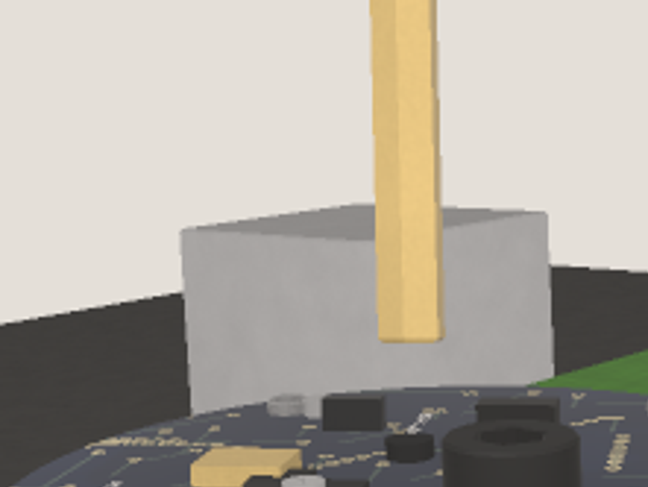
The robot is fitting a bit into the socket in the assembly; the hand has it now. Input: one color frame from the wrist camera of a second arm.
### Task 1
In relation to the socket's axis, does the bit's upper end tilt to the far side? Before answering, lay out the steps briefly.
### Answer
If it were straight, the bit would be seen about 79° from end-on
It's seen about 88° from end-on
Its upper end leans 88 - 79 = 9° to the far side, so its bottom points to the near side
Answer: Yes
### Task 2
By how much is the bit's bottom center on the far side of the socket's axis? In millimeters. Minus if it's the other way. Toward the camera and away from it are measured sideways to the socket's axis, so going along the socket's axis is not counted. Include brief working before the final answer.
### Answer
Bottom at (411, 342), socket at (509, 435)
Gap along the axis ≈ 8.9 mm
Pushed straight in, it lands at (416, 426)
Its miss has a component of 12.5 px to the far side
Scale that way ≈ 2.39 px/mm
Offset = 12.5 / 2.39 = 5.2 mm
Answer: 5.2
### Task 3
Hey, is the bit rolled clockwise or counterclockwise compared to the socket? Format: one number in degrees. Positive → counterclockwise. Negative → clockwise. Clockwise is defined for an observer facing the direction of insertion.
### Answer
0
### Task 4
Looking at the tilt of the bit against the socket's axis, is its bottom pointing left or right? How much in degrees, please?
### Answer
Left, 1°
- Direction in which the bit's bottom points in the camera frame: [0.02, 1.00, -0.02]
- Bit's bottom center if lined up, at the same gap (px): (506, 347)
